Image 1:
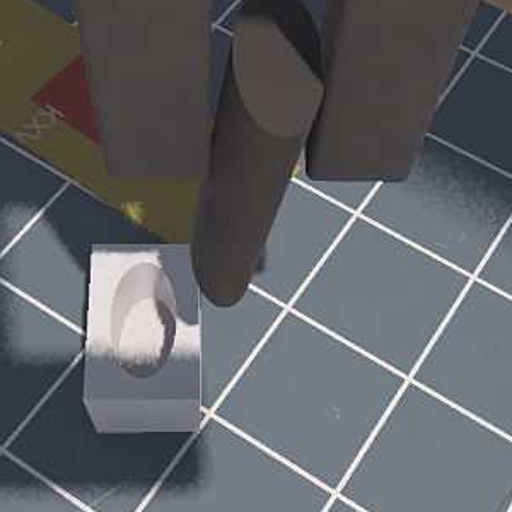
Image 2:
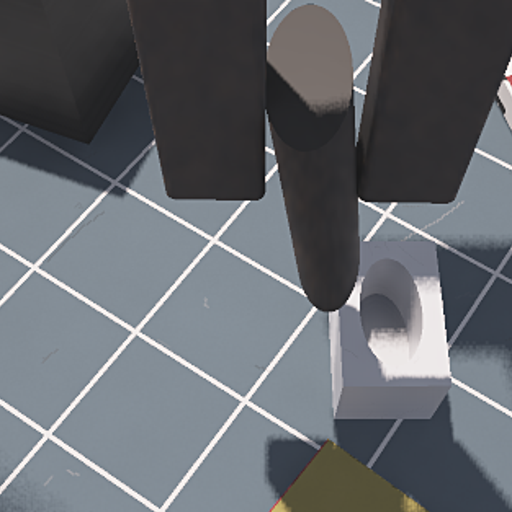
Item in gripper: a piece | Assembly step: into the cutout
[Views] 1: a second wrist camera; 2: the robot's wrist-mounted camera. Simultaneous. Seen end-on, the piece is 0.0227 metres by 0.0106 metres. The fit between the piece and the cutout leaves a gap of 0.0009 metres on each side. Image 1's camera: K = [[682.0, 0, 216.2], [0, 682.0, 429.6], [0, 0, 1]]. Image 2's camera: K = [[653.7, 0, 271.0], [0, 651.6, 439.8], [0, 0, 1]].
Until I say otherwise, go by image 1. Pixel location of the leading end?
(222, 245)

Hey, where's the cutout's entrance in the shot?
(143, 318)

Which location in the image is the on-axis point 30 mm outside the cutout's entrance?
(124, 216)

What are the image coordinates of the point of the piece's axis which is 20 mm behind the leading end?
(249, 155)

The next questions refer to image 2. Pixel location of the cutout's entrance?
(391, 310)

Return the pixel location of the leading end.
(328, 253)

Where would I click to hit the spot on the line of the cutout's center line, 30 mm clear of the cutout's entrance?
(426, 209)

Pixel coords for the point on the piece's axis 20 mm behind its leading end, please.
(318, 167)

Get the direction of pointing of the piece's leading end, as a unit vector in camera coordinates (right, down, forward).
[0.15, 0.33, 0.93]

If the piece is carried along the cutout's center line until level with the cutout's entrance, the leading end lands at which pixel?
(318, 317)

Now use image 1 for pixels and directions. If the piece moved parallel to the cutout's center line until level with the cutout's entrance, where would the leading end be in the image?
(220, 311)

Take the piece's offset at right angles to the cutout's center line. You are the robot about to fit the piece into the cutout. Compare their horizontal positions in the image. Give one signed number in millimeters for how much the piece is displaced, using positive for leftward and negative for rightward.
-14.5 mm

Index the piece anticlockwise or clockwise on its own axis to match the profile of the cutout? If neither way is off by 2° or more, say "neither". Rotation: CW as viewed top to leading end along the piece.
neither

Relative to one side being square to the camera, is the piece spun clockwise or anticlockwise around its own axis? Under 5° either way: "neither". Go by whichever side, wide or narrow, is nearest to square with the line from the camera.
anticlockwise

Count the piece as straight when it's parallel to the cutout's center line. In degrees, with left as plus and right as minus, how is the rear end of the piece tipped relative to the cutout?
-9°
